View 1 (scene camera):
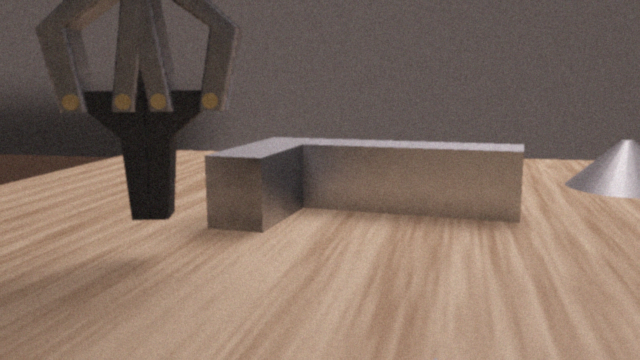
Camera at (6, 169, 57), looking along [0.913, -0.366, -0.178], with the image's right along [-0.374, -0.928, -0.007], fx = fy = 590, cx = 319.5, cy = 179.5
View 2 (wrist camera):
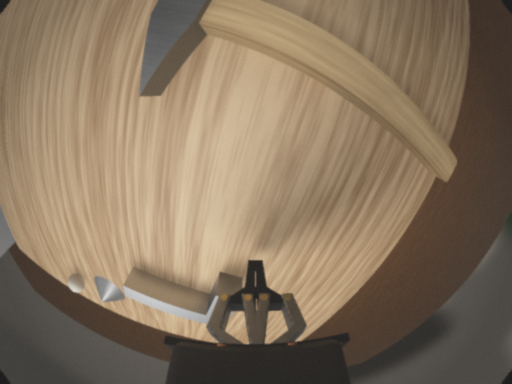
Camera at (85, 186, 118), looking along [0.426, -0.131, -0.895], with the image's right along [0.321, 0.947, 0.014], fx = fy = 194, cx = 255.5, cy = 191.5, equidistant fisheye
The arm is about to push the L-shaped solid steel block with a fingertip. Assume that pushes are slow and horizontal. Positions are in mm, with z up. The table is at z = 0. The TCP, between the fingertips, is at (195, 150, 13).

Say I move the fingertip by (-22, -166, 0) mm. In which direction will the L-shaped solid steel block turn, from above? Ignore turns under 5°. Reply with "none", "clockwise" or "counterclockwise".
none

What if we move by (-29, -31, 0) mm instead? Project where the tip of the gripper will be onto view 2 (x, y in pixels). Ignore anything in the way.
(204, 248)

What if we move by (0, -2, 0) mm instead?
(252, 265)

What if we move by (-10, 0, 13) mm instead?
(251, 269)
